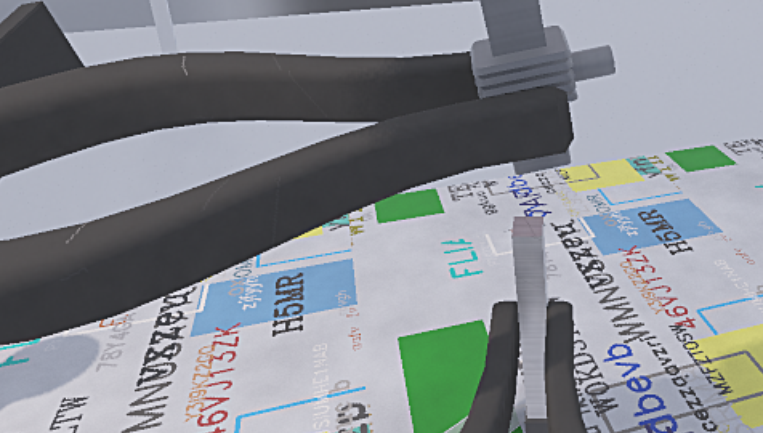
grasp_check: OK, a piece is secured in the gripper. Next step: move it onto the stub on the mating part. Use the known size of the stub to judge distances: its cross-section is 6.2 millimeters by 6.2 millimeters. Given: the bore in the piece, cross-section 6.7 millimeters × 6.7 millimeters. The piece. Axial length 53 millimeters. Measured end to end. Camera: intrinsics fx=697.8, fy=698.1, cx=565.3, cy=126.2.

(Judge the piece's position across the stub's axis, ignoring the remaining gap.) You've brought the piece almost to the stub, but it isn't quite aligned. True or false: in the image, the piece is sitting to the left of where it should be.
False
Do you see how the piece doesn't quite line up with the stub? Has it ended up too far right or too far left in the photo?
It's ended up too far right.
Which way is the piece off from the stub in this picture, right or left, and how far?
Right, 3.3 mm
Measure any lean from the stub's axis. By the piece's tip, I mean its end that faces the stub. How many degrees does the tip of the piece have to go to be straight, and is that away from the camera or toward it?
4°, toward the camera
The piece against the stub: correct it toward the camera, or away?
toward the camera
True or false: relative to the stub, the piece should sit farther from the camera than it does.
False
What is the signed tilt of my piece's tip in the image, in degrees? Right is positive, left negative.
7°
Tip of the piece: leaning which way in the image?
Right
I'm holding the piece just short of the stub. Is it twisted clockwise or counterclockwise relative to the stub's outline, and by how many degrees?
Counterclockwise, 10 degrees.
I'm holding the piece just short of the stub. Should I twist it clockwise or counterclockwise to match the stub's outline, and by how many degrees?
Clockwise, 10 degrees.
